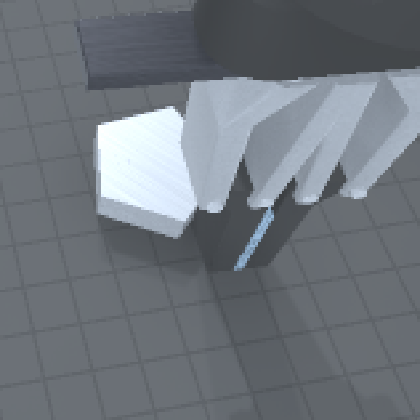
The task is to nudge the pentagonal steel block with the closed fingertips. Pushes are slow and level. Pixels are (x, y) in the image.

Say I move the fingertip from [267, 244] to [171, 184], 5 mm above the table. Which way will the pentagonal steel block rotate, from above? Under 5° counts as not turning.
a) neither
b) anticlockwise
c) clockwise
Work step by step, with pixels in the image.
In the image, it goes mostly left.
The center of mass is at [153, 170].
The push's line passes through the center of mass.
Pushing left, through the center of mass, slides it with almost no turn.
Answer: a
